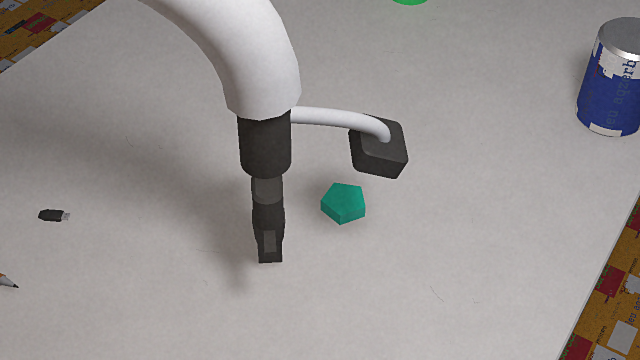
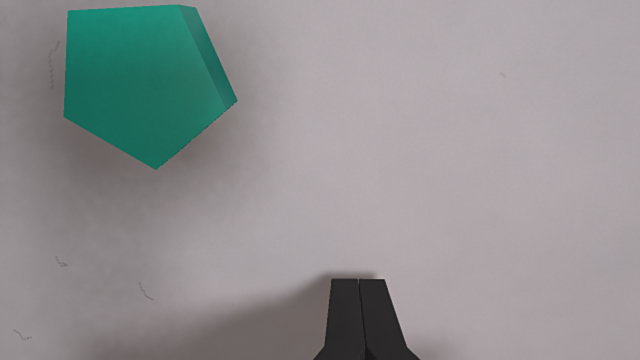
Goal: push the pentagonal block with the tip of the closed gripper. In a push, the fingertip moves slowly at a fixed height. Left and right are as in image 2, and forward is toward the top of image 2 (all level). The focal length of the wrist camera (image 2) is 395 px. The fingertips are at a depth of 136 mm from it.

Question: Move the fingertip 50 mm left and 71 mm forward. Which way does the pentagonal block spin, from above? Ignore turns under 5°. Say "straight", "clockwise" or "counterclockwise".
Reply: counterclockwise

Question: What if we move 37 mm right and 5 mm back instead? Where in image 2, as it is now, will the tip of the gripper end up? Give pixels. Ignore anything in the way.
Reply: [463, 318]
